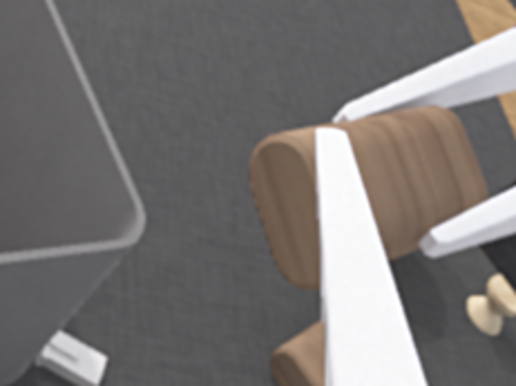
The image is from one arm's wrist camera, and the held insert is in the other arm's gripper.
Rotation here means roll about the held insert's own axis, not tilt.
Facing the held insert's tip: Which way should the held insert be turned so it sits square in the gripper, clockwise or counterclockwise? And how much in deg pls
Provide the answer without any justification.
19 degrees counterclockwise
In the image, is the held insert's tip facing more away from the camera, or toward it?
toward
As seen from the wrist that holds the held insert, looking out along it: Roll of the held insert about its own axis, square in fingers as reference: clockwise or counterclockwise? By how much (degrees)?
19 degrees counterclockwise
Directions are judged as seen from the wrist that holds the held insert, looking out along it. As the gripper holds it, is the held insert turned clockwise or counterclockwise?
counterclockwise
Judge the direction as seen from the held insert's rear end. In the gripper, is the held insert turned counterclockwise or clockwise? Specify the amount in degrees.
19 degrees counterclockwise
